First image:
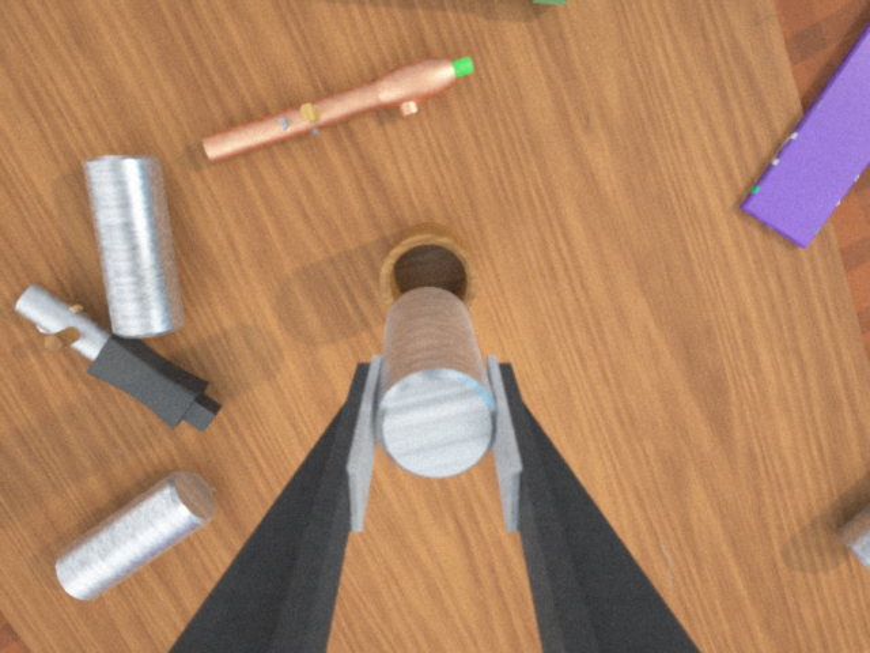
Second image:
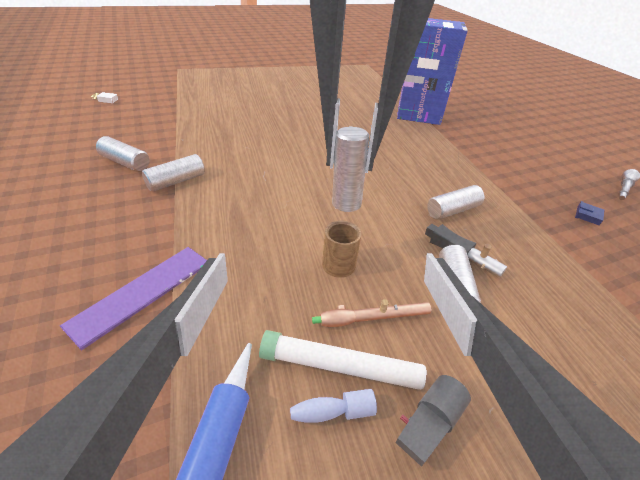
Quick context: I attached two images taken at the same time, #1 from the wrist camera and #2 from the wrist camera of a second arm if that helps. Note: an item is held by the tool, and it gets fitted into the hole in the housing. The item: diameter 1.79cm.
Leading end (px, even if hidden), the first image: [428, 326]
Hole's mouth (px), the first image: [428, 283]
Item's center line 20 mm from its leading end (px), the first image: [431, 362]
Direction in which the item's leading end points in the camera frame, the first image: [-0.04, -0.33, 0.94]
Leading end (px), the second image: [346, 204]
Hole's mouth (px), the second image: [343, 232]
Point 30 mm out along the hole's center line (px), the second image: [348, 192]
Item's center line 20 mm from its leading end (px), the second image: [349, 175]
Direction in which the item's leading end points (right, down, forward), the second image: [-0.04, 0.80, 0.60]
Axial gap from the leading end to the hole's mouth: 16.6 mm
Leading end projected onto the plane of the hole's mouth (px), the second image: [344, 225]
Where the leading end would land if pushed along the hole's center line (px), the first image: [428, 309]

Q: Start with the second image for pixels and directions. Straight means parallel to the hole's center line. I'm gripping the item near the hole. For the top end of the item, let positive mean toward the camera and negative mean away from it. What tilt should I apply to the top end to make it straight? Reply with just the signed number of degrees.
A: 5

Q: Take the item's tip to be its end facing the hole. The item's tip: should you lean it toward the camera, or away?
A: away

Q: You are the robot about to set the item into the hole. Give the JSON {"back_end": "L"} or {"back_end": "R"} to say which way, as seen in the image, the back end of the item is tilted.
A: {"back_end": "L"}

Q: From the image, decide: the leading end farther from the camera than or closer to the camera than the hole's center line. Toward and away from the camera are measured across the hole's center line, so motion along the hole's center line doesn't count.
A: Farther

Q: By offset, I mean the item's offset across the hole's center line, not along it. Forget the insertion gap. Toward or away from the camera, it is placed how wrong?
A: Too far away from the camera
